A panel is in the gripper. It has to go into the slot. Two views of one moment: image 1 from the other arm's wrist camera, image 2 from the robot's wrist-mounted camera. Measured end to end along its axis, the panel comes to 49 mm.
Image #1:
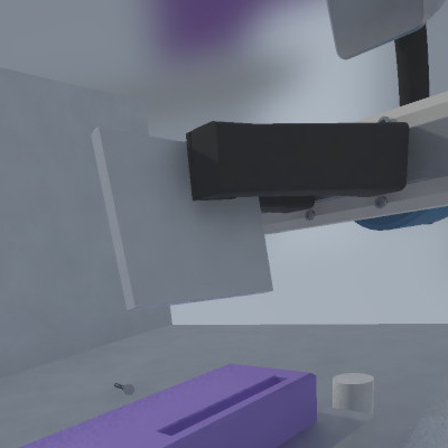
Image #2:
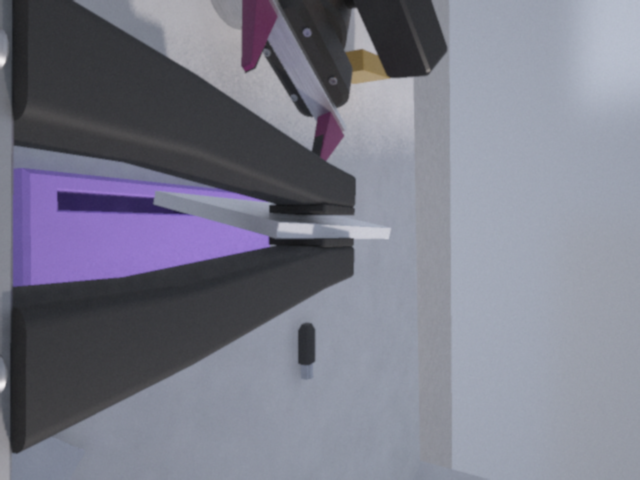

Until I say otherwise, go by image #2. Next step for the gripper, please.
Tilt the panel's back end 10.4 degrees up in the image and 5.0 degrees away from the camera, pivoting on its leading end. Shift the panel 7 mm toward the camera. Then guide it straight in.
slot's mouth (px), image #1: [231, 400]
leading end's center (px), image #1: [209, 299]
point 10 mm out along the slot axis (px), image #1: [228, 375]
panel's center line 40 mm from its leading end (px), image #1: [187, 174]
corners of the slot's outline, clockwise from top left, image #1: [157, 430], [275, 375], [289, 377], [171, 435]
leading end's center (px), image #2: [230, 204]
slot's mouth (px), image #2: [143, 204]
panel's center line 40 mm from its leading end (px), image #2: [321, 226]
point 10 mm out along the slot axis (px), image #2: [161, 204]
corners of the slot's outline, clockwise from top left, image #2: [58, 190], [205, 200], [205, 215], [58, 210]
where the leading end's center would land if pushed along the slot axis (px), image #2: [157, 205]
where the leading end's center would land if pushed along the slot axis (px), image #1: [219, 406]
